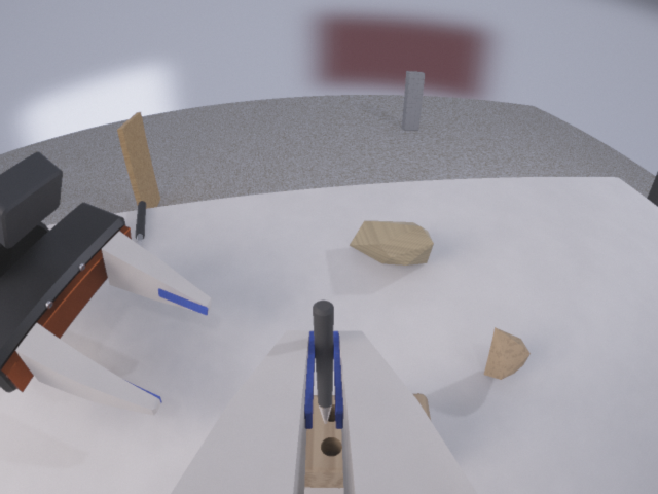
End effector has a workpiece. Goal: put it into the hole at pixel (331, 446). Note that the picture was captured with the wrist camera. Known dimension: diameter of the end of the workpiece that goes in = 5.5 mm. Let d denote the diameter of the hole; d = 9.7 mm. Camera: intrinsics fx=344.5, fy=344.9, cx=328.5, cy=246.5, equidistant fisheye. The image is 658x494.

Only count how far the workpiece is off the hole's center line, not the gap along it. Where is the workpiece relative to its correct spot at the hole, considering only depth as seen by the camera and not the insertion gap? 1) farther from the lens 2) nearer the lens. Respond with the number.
1
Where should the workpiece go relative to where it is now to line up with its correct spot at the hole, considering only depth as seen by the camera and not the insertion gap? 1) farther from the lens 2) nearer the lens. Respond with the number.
2
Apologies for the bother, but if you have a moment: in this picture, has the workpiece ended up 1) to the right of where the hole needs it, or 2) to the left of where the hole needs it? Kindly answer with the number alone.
2
